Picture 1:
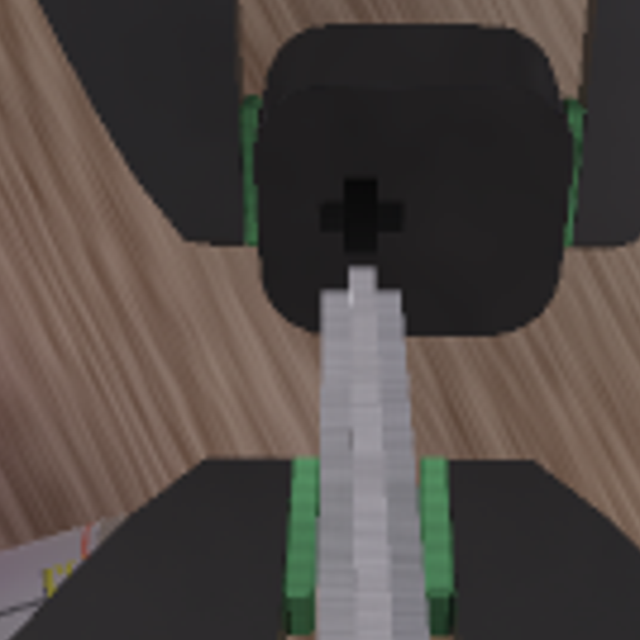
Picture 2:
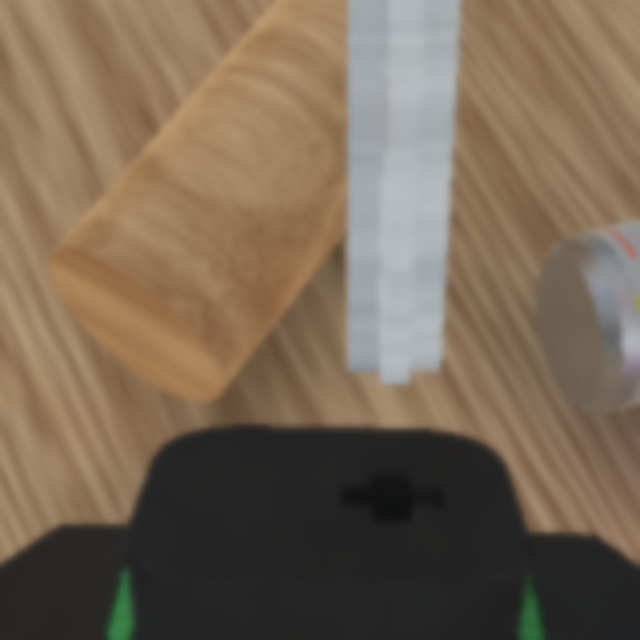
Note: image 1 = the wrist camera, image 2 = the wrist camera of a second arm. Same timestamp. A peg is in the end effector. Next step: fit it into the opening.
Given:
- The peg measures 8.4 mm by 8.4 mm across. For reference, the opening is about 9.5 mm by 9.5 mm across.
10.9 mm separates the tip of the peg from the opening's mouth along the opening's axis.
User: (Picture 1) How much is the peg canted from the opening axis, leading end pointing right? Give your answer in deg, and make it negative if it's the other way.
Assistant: -1

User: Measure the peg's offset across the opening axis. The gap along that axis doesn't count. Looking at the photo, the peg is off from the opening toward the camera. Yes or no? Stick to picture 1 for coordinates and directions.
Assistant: No

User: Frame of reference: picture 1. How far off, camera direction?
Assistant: 4.5 mm too far from the camera.
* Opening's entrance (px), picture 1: [361, 216]
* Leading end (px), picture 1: [361, 301]
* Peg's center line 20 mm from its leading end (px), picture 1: [365, 406]
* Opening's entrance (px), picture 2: [391, 496]
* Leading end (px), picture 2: [392, 366]
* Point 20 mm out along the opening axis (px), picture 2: [403, 279]
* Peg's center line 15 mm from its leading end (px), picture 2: [397, 193]
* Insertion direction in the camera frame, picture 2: [-0.01, 0.86, 0.52]
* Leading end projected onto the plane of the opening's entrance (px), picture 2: [387, 474]
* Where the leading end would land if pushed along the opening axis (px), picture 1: [362, 252]

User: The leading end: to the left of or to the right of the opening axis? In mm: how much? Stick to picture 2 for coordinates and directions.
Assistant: Left, 0.5 mm

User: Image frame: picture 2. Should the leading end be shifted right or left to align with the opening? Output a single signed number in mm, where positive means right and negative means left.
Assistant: 0.5

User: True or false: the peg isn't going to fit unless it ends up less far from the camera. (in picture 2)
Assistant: True
